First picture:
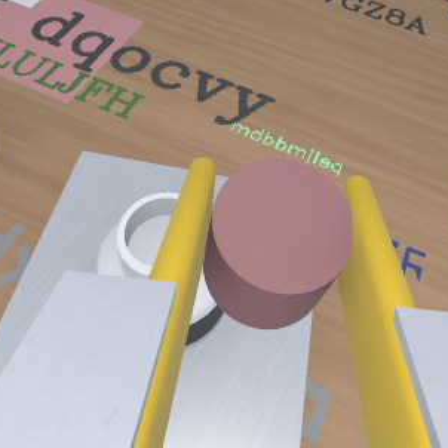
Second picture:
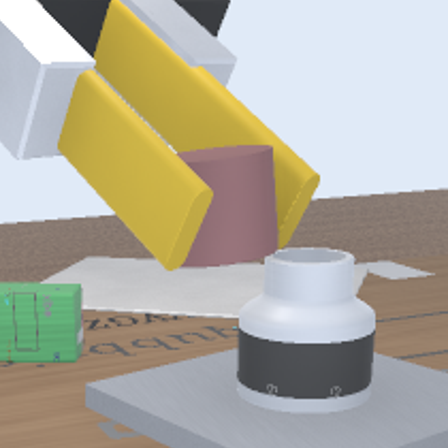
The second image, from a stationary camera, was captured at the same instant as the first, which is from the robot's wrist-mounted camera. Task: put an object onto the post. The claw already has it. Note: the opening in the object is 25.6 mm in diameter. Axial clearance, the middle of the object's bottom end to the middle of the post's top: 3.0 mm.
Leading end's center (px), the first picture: (265, 264)
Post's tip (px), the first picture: (163, 230)
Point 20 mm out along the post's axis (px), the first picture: (159, 188)
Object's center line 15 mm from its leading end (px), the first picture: (276, 239)
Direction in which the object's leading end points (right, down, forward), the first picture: [-0.18, 0.61, 0.77]
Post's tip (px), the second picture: (309, 255)
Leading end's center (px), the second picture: (219, 254)
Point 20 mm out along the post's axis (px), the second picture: (313, 178)
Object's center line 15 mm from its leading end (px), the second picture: (213, 194)
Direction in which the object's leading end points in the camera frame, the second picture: [0.12, 0.92, 0.38]
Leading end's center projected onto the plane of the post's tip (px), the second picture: (218, 265)
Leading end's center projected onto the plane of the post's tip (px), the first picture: (264, 269)
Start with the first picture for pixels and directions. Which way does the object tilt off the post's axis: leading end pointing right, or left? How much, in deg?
Left, 4°
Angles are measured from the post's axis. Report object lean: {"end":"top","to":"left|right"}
{"end":"top","to":"right"}
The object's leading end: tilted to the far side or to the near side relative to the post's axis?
Far side
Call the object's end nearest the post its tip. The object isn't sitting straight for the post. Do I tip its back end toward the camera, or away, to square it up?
Away
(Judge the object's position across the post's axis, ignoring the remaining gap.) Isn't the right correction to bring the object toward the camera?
No
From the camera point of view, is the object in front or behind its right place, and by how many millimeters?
In front, 9.9 mm
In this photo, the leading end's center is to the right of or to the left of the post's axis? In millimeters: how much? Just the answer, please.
Right, 25.7 mm
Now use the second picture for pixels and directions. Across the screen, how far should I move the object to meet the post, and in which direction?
23.4 mm to the right
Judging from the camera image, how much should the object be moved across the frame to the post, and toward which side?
23.4 mm toward the right
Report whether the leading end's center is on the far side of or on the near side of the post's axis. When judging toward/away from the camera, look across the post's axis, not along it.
Near side
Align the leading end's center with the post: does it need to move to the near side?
No
